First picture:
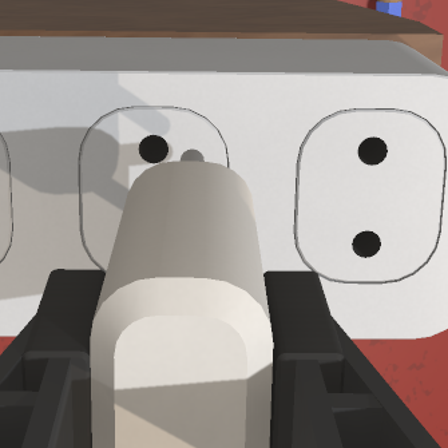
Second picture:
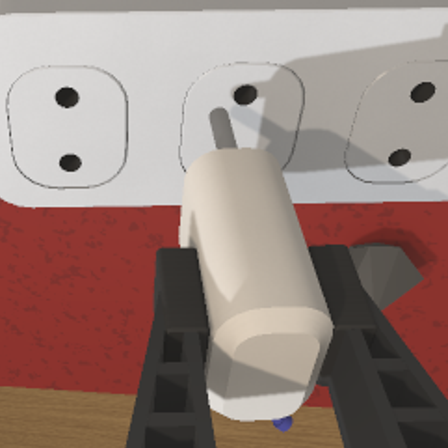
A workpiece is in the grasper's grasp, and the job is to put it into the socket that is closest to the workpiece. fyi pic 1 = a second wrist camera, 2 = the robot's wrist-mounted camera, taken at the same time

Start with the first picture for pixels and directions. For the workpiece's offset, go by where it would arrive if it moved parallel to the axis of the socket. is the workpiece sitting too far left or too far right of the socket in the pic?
too far right

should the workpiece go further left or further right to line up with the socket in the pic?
further left

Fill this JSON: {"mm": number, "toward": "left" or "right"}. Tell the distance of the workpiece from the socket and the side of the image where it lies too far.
{"mm": 7.3, "toward": "right"}
